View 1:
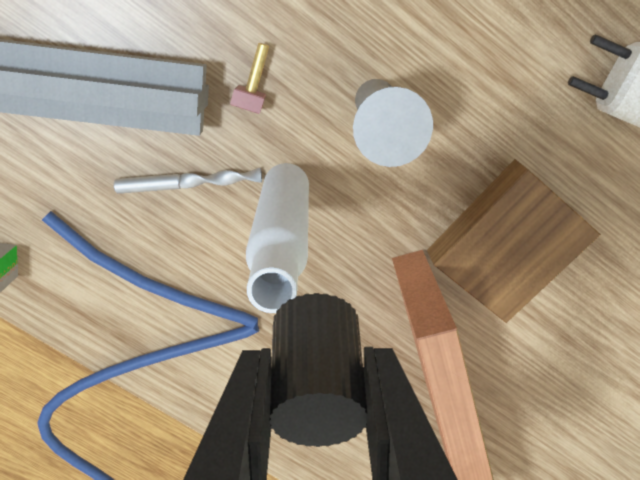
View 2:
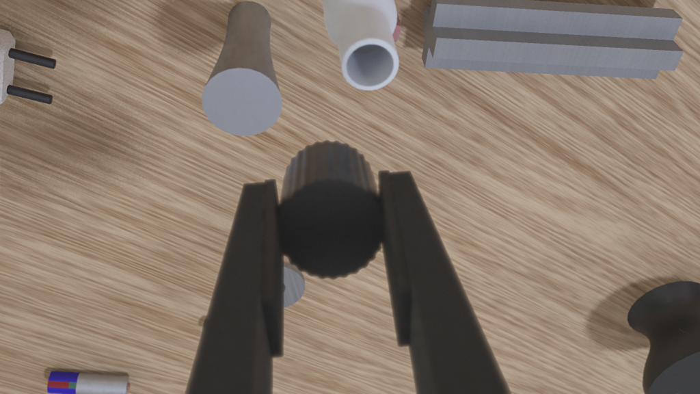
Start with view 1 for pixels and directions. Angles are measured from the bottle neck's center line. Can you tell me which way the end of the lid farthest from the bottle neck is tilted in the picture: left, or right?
Right
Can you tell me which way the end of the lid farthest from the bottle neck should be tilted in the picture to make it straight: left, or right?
Left
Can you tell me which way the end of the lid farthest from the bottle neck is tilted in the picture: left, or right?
Right
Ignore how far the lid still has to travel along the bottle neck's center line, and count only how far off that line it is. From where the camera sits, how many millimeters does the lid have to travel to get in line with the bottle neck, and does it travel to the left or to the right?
12.8 mm, to the left
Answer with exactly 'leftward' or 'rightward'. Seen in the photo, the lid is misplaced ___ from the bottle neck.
rightward
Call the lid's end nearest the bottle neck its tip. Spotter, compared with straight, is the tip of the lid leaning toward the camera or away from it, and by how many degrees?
Toward the camera, 20.7°
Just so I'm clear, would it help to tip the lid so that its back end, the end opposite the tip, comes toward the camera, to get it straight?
Yes
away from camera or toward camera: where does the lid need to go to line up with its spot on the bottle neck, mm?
away from camera, 10.7 mm
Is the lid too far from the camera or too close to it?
Too close to the camera, by 10.7 mm.
